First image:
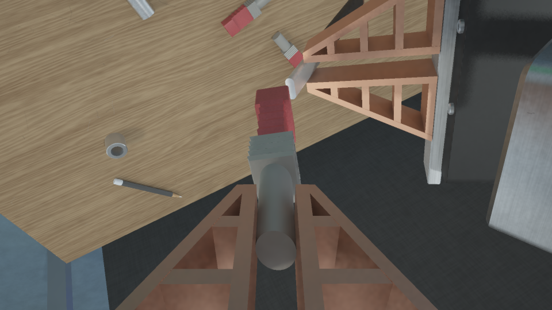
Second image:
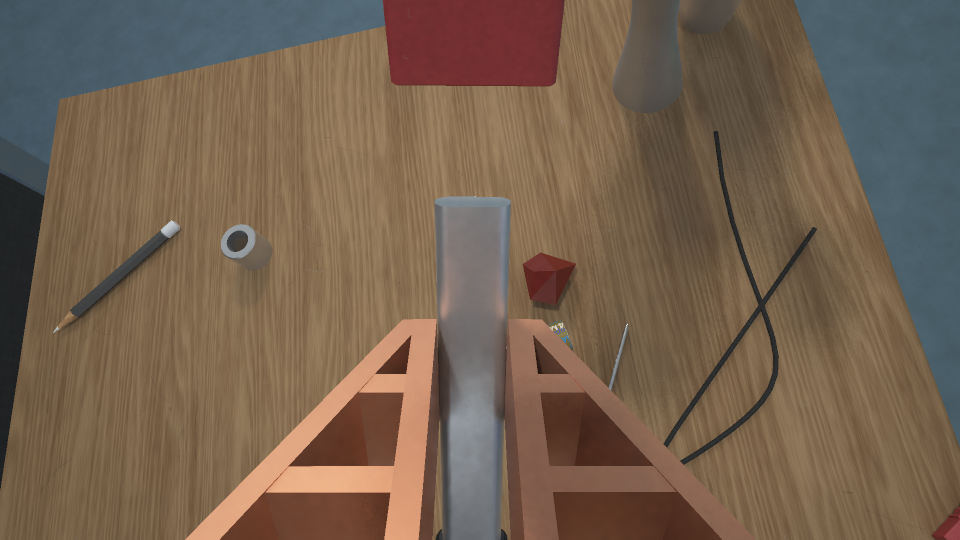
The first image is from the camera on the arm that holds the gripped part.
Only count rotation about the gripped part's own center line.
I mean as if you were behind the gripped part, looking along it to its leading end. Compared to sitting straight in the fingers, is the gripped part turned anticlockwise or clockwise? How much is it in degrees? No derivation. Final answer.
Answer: Anticlockwise, 9 deg
